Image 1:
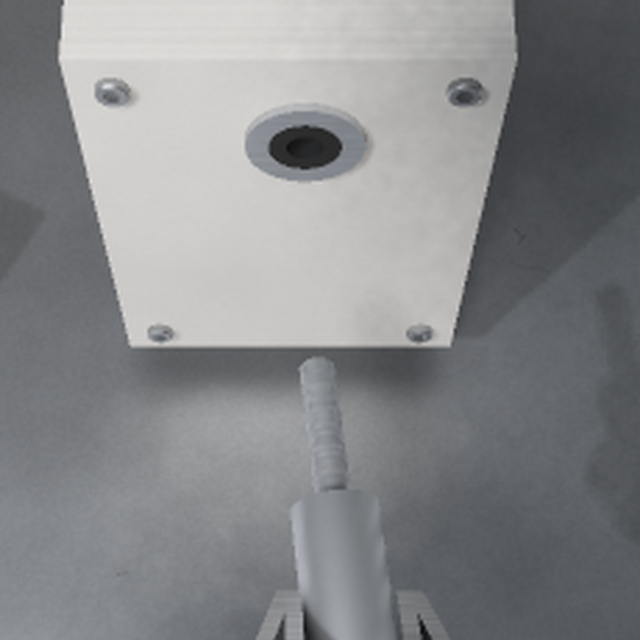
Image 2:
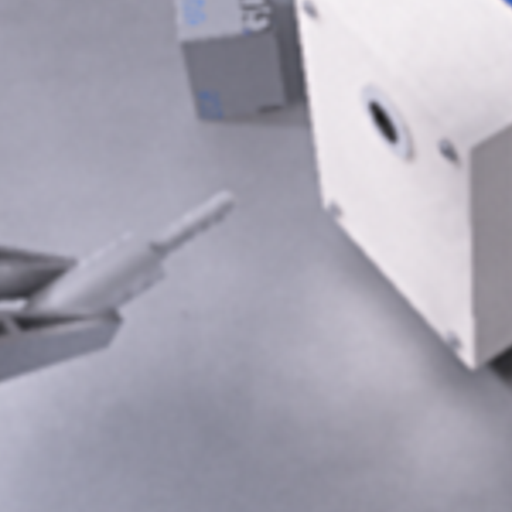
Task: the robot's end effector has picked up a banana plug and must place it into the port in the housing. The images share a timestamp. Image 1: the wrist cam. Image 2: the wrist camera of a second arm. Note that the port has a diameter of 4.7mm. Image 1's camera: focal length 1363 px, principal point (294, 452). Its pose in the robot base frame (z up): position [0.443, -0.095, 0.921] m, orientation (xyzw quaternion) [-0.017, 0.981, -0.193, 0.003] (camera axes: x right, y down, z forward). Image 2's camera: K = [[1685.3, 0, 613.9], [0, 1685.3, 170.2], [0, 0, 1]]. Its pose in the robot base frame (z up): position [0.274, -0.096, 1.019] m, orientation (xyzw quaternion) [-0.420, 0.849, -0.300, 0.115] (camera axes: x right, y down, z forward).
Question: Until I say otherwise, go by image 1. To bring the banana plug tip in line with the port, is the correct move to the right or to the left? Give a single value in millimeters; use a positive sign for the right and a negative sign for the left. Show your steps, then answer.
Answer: Tip at (316, 363), port at (305, 147)
Gap along the axis ≈ 32.5 mm
Pushed straight in, it lands at (314, 126)
Its miss has a component of 9.7 px to the right
Scale that way ≈ 8.0 px/mm
Offset = 9.7 / 8.0 = 1.2 mm
Answer: -1.2
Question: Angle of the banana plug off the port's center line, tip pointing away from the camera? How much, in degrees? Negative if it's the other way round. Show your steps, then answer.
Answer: If it were straight, the banana plug would be seen about 64° from end-on
It's seen about 61° from end-on
Its back end leans 64 - 61 = 3° nearer to the camera, so its tip points further from the camera
Answer: 3
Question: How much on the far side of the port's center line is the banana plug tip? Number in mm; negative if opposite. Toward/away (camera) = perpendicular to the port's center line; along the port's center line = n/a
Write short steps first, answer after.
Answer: Image 1: tip at (316, 363), port at (305, 147)
Image 2: tip at (232, 199), port at (383, 122)
Let g be the gap along the axis, d the offset away from image 1's camera, and s the offset to the right in image 1
s ≈ 1.2 mm
In image 1 it looks 24.1 mm out along the axis: 0.82 g + 0.57 d = 24.1
In image 2 it looks -1.6 mm across the axis (down is positive): 0.58 d + 0.82 s = -1.6
Solving: g = 32.5 mm, d = -4.5 mm
Answer: -4.5
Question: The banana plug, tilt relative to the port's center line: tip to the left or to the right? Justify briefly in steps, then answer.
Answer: Tip at (316, 363)
30 mm back along its center line: (347, 611)
If it were straight, that would be at (318, 617)
The difference has a component of 29.6 px to the right
At about 9.47 px/mm, that's 29.6 / 9.47 = 3.1 mm
Its back end leans asin(3.1 / 30) = 6° that way, so its tip points to the left
Answer: left
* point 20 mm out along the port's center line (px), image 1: (305, 286)
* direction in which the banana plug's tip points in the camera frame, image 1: [-0.10, -0.90, 0.42]
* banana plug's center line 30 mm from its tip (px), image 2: (86, 295)
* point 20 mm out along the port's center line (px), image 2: (292, 175)
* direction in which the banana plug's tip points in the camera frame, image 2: [0.69, -0.52, 0.51]
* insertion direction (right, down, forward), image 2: [0.76, -0.49, 0.43]
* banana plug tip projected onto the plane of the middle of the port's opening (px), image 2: (386, 110)
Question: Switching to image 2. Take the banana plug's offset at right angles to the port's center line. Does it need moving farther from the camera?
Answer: Yes.
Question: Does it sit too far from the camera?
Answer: No.
